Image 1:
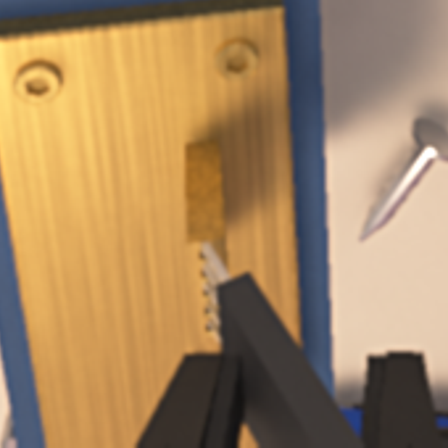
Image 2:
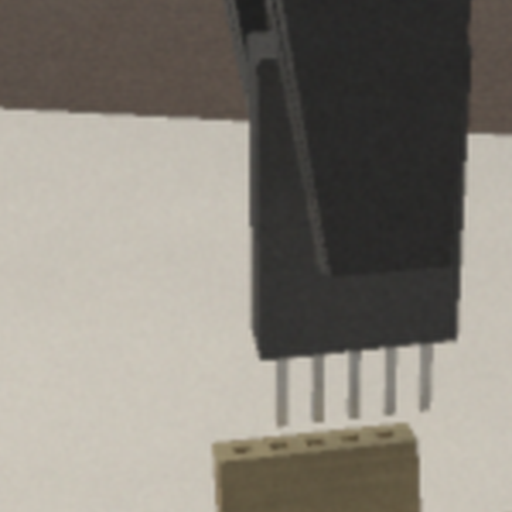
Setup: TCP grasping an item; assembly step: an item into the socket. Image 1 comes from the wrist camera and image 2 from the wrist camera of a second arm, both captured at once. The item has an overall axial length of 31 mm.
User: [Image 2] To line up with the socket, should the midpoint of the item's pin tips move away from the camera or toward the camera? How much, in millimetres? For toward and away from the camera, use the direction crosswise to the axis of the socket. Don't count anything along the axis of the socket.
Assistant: 0.5 mm toward
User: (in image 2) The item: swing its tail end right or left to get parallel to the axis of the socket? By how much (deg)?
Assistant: 3° left
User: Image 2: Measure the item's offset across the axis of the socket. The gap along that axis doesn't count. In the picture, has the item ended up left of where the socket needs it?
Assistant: No
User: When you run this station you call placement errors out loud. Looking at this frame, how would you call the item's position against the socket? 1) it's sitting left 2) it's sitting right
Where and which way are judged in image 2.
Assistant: 2
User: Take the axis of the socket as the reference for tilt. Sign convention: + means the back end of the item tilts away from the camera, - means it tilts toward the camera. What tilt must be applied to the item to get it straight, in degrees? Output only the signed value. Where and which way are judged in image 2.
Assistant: +20
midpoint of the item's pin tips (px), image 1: (208, 283)
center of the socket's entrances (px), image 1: (209, 292)
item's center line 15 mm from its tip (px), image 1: (269, 383)
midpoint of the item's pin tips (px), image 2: (353, 415)
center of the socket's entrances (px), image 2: (315, 441)
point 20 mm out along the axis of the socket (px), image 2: (299, 164)
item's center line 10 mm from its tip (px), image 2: (355, 303)
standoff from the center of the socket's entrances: 1.6 mm
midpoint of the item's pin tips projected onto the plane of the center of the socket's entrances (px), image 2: (354, 437)
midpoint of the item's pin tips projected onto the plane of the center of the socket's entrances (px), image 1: (207, 272)
